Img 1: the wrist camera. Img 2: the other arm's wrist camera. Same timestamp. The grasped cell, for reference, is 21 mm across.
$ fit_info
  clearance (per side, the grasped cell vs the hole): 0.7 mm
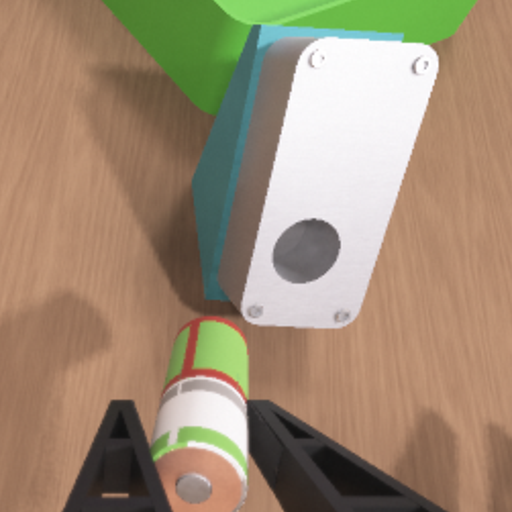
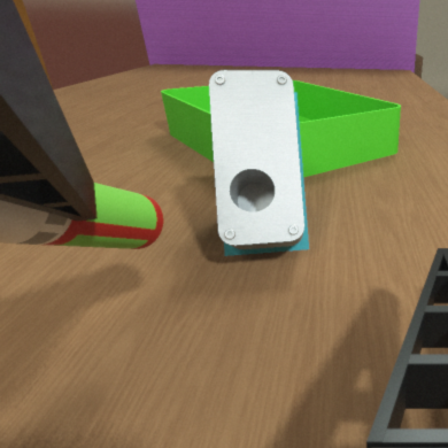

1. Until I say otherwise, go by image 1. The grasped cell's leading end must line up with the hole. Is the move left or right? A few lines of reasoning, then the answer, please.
Tip at (209,348), hole at (306,251)
Gap along the axis ≈ 40.2 mm
Pushed straight in, it lands at (179,299)
Its miss has a component of 118.2 px left
Scale that way ≈ 2.92 px/mm
Offset = 118.2 / 2.92 = 40.5 mm
So: Right
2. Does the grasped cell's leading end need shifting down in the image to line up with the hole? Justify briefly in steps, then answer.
Tip at (209,348), hole at (306,251)
Gap along the axis ≈ 40.2 mm
Pushed straight in, it lands at (179,299)
Its miss has a component of 48.4 px down in the image
Scale that way ≈ 2.84 px/mm
Offset = 48.4 / 2.84 = 17.0 mm
So: No
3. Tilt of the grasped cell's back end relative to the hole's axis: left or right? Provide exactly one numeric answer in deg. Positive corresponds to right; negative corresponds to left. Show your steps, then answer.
Tip at (209,348)
50 mm back along its center line: (199,436)
If it were straight, that would be at (266,441)
The difference has a component of 64.0 px left
At about 4.35 px/mm, that's 64.0 / 4.35 = 14.7 mm
Its back end leans asin(14.7 / 50) = 17° that way, so its tip points right
So: -17
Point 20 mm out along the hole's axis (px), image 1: (331,271)
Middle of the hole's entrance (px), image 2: (252,190)
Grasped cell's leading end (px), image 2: (138,221)
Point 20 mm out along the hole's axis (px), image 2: (247,180)
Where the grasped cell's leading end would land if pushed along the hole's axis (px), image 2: (171,233)
